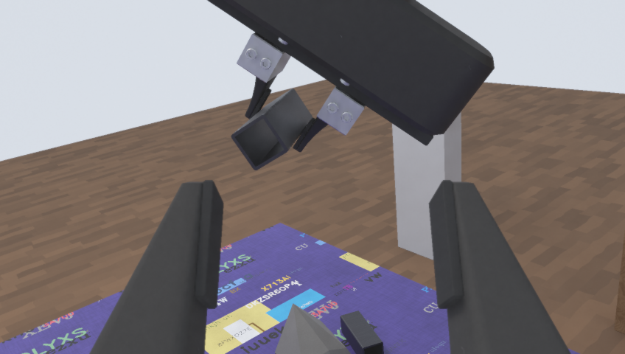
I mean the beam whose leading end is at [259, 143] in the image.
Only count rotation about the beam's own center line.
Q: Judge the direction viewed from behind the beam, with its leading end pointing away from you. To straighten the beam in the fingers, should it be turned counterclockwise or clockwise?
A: clockwise
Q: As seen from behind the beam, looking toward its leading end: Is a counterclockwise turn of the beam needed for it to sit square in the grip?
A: no
